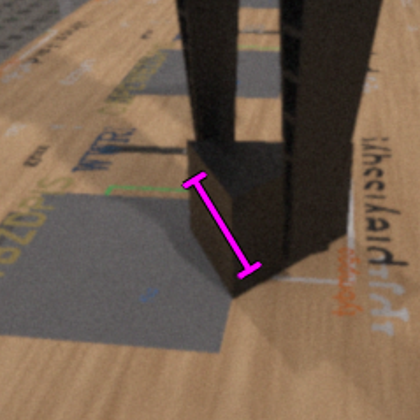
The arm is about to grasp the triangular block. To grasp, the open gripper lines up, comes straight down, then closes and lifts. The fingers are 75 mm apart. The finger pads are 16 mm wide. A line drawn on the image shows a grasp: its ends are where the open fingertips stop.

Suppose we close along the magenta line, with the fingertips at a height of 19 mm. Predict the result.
It's held firmly, and lifts cleanly.
